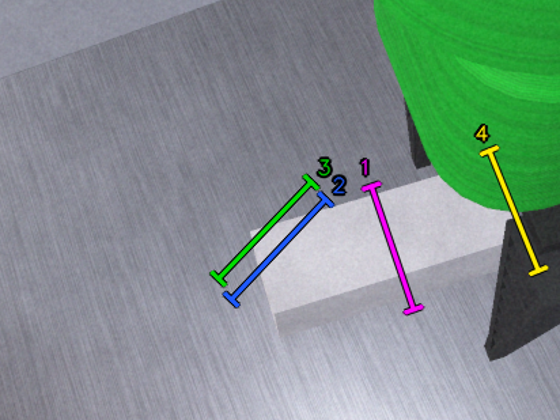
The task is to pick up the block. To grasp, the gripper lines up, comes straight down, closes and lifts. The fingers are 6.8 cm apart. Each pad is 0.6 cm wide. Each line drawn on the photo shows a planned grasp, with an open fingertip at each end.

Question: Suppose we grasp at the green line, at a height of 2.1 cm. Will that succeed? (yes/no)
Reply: no
